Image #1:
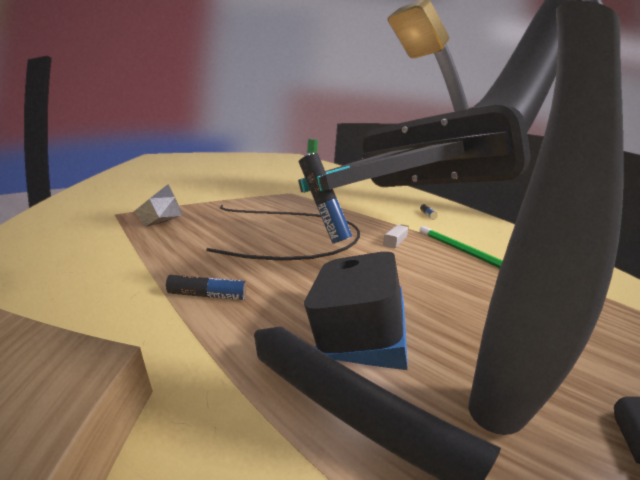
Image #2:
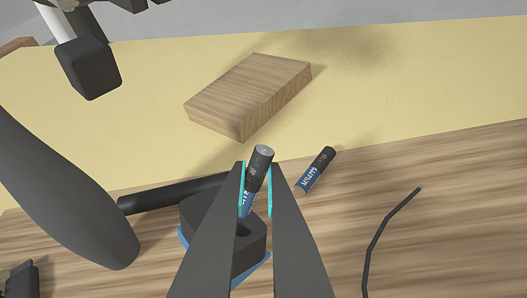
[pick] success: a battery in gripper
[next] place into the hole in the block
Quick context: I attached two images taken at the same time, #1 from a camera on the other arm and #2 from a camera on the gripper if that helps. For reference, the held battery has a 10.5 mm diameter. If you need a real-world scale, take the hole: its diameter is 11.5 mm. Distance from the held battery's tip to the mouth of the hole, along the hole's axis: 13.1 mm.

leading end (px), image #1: [342, 240]
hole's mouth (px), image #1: [347, 264]
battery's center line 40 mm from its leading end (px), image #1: [310, 164]
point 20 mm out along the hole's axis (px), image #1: [339, 226]
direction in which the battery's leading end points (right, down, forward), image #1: [0.38, 0.92, 0.04]
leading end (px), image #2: [240, 211]
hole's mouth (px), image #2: [242, 229]
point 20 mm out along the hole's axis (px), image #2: [242, 203]
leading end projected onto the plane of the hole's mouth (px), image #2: [240, 227]
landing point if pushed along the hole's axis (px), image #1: [348, 265]

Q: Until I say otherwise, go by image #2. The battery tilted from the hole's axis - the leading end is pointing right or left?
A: left

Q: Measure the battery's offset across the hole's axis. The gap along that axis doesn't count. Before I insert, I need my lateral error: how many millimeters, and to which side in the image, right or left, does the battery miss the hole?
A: 1.2 mm, left

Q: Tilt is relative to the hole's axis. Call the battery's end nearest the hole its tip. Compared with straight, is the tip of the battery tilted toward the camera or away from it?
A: The tip is tilted 2° away from the camera.

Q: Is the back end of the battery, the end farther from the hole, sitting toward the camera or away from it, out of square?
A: Toward the camera

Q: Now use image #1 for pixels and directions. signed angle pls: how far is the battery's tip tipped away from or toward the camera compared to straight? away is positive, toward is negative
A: -13°

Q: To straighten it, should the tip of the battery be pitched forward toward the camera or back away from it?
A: The tip should be pitched back away from the camera.

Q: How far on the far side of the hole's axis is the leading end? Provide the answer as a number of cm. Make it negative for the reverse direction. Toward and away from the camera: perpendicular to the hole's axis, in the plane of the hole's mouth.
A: -0.16
